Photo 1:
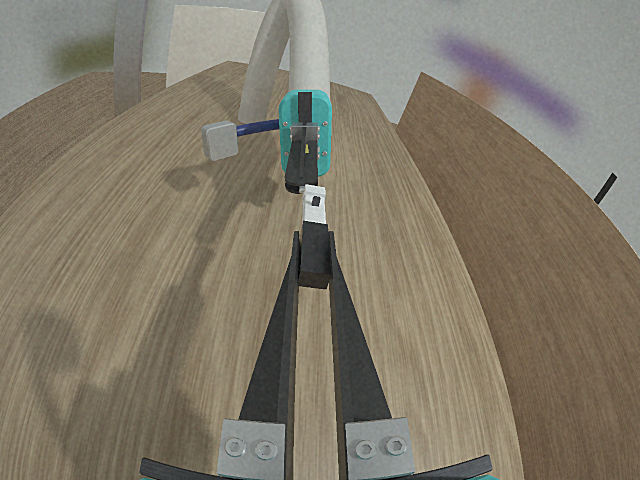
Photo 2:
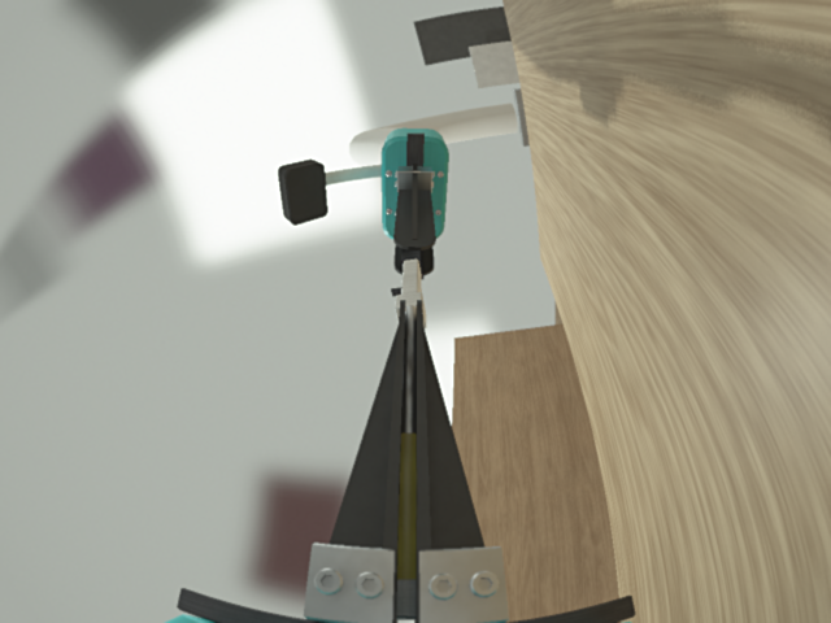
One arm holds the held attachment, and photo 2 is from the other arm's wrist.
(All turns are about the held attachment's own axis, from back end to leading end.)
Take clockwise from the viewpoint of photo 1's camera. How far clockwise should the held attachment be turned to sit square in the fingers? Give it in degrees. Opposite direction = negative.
-11
